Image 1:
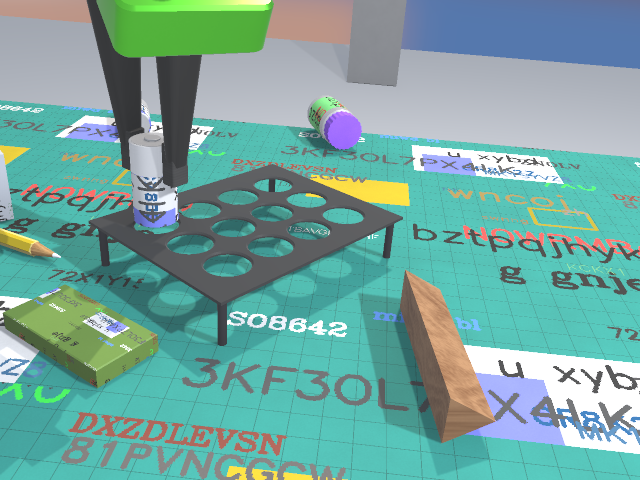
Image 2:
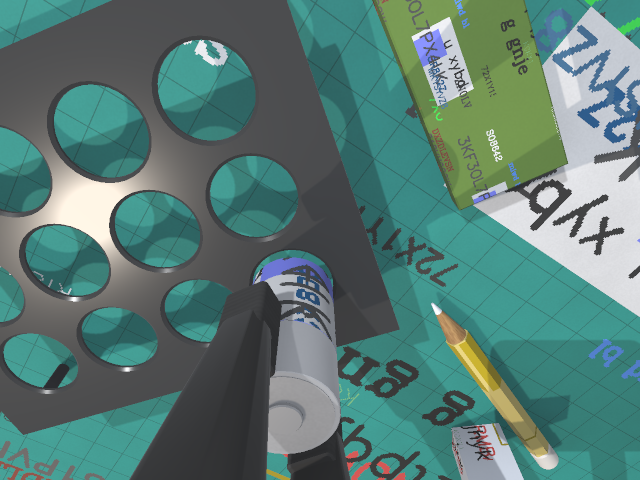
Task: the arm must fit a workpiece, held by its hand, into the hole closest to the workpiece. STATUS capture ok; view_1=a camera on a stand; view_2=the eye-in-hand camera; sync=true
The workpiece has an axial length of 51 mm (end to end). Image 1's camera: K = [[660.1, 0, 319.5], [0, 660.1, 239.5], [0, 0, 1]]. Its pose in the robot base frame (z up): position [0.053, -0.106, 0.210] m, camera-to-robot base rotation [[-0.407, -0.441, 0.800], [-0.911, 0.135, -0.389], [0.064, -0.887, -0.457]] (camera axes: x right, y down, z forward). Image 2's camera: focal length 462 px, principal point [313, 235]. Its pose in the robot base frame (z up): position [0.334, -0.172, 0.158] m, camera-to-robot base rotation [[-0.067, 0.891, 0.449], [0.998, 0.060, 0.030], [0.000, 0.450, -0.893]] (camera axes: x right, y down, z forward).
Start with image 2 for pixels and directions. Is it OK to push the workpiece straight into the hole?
Yes. It's lined up and straight, so slide it straight in.
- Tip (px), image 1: [156, 218]
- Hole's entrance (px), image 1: [156, 223]
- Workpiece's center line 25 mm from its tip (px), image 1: [154, 180]
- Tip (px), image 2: [292, 291]
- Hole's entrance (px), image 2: [292, 286]
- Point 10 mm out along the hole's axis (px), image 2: [291, 304]
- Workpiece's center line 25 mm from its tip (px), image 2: [288, 343]
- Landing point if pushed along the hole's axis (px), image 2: [292, 286]
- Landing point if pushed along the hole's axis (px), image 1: [156, 223]
